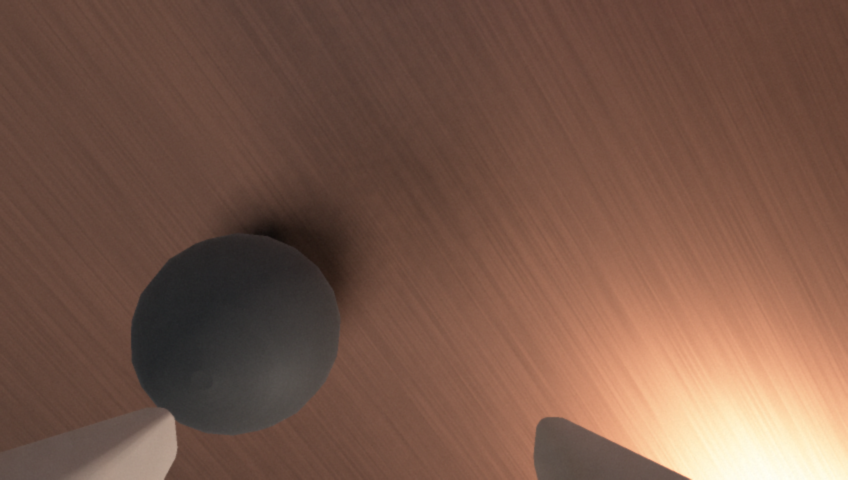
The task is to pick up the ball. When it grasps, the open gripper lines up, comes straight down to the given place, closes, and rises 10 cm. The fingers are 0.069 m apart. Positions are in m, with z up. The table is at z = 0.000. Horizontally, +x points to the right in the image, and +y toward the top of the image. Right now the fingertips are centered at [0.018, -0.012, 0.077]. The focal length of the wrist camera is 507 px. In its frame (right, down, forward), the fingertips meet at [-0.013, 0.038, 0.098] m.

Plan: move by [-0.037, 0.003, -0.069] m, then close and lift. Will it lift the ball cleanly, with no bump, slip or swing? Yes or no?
Yes
